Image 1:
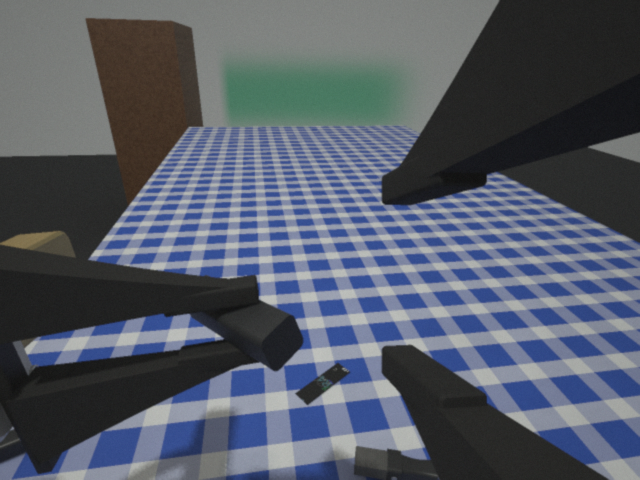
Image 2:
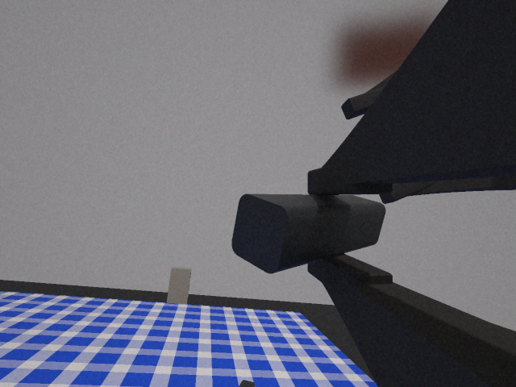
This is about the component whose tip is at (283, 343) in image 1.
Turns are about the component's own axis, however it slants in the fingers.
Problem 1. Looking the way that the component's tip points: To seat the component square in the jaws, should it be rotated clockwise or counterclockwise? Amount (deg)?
15° counterclockwise
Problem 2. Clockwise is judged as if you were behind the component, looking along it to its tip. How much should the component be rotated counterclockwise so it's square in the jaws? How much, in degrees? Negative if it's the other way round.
15
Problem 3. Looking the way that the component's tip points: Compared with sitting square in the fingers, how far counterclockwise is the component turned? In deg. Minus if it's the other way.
-15
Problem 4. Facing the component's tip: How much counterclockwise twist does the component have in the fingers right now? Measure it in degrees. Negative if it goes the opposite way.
15
